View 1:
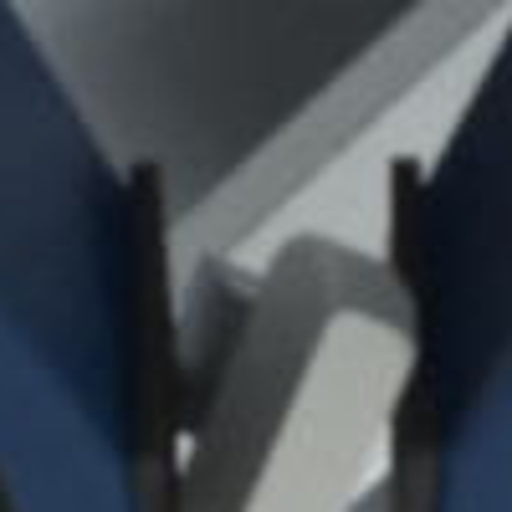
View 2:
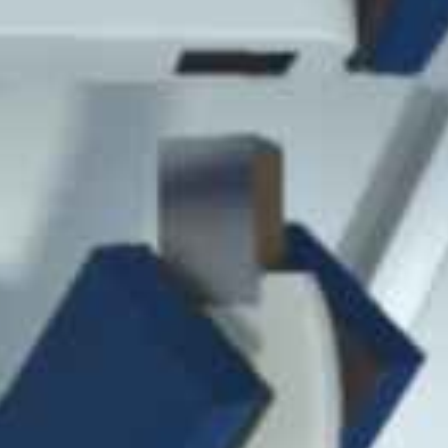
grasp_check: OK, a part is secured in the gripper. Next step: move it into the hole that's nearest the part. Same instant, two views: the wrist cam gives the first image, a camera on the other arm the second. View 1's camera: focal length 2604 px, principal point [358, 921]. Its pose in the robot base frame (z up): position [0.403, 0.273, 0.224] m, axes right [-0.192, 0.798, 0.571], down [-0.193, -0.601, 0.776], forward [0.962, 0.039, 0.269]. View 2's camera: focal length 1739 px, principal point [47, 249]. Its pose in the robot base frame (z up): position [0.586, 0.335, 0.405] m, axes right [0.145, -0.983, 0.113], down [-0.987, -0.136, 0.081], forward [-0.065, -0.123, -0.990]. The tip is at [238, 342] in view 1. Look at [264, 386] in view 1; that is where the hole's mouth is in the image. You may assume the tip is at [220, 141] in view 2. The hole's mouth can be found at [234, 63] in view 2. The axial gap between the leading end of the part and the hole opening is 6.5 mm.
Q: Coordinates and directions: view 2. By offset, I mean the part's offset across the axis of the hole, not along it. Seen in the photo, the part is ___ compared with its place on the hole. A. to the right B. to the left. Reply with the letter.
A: B
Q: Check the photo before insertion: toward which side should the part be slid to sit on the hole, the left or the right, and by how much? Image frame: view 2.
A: The right, 1.4 mm
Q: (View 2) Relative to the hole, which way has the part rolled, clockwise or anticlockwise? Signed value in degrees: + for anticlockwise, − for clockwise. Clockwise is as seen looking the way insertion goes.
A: 26
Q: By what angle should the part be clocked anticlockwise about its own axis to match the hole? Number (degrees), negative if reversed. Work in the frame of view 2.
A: -26
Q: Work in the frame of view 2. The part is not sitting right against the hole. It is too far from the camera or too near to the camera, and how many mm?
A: Too far from the camera, by 5.4 mm.
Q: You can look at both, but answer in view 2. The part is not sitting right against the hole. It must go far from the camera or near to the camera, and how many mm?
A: Near to the camera, by 5.4 mm.
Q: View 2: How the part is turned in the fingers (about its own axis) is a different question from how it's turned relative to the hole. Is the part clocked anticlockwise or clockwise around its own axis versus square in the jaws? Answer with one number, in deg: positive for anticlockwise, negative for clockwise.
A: -26
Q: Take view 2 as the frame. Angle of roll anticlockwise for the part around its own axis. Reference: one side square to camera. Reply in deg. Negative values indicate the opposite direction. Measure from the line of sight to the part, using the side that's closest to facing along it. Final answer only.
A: 19
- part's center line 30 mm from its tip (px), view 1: [298, 434]
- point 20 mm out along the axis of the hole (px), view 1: [317, 452]
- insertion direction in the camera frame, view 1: [-0.21, -0.40, 0.89]
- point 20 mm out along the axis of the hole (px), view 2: [235, 271]
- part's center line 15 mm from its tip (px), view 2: [223, 293]
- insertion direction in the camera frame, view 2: [0.01, -0.99, 0.11]
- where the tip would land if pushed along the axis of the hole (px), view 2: [220, 75]
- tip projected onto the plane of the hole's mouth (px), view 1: [223, 323]
